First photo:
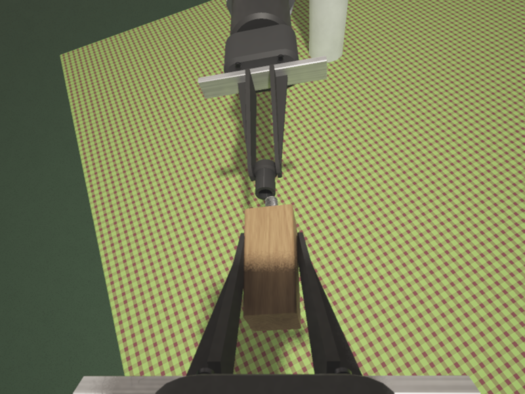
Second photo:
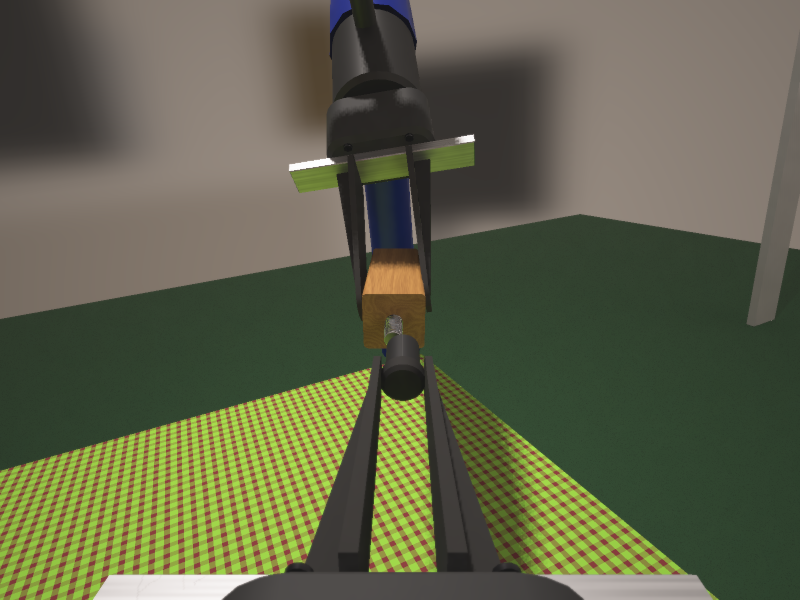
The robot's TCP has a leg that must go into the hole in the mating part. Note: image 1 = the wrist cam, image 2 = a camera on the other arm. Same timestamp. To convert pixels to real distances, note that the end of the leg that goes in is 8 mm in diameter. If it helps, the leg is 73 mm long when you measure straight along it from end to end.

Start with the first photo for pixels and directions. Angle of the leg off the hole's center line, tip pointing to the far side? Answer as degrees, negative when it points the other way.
0.0

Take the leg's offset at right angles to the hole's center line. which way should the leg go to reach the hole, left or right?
left

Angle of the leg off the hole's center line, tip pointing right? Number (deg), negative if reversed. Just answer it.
0.0
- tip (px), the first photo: [271, 199]
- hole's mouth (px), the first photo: [265, 193]
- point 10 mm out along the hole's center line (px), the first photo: [265, 206]
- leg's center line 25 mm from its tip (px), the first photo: [272, 234]
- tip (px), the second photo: [393, 340]
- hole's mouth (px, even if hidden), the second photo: [402, 348]
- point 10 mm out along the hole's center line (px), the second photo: [402, 335]
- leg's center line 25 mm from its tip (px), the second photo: [394, 311]
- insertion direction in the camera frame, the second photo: [0.00, 0.45, -0.89]
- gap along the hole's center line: 5.7 mm
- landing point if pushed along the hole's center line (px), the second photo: [393, 347]
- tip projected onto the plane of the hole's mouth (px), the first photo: [271, 192]

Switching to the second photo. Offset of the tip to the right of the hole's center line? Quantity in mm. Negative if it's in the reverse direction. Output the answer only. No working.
-3.9
